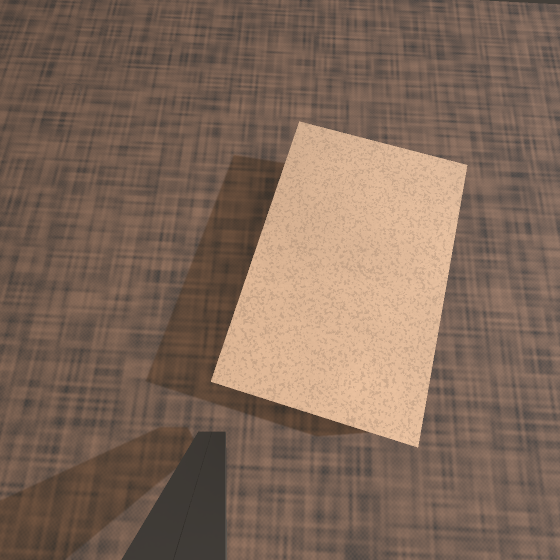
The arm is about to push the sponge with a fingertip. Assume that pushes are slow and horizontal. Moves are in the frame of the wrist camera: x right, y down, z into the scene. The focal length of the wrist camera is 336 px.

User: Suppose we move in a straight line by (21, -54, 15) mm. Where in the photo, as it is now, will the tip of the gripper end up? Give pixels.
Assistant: (278, 277)

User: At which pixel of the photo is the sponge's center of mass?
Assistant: (343, 274)

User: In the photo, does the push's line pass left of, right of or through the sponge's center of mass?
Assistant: Left of it

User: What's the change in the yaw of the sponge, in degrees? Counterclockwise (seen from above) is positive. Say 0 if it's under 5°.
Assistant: -19
